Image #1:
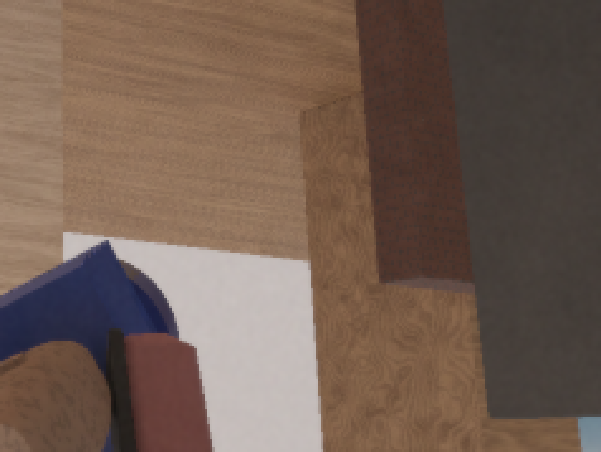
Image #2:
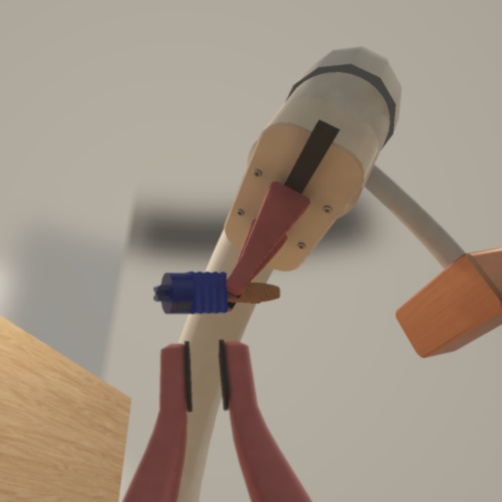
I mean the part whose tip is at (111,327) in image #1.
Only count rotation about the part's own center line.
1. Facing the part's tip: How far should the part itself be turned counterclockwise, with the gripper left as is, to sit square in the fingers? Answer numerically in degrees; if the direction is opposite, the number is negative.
25.6

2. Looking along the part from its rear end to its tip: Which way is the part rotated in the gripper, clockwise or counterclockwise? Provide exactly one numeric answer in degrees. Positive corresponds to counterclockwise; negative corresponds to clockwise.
25.6

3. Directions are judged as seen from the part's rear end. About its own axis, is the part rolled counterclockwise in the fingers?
yes

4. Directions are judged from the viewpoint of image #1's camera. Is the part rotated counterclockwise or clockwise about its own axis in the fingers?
counterclockwise
